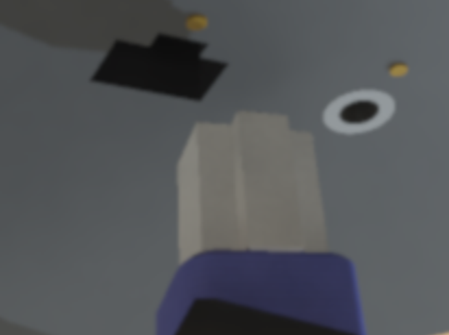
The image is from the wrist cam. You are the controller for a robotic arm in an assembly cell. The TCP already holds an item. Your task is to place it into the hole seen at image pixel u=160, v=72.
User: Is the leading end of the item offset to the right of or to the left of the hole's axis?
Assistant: right
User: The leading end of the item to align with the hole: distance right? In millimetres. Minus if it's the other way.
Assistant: -7.9
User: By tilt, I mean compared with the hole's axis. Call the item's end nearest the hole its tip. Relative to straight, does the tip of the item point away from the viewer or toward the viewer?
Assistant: away
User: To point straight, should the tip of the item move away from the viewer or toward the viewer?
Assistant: toward
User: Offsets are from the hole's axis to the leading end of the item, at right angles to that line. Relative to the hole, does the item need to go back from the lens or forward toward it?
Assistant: Forward toward the lens, 2.9 mm.
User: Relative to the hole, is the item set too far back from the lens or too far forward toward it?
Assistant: Too far back from the lens, 2.9 mm.
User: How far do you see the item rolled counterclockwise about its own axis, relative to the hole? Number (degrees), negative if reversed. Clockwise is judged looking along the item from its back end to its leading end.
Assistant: 9
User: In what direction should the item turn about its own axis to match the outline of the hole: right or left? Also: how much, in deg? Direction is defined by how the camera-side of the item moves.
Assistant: right, 9°
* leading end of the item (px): [245, 146]
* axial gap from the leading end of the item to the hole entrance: 7.9 mm
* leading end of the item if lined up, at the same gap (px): [160, 138]
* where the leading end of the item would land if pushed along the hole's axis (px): [240, 82]
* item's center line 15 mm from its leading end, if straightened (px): [256, 290]
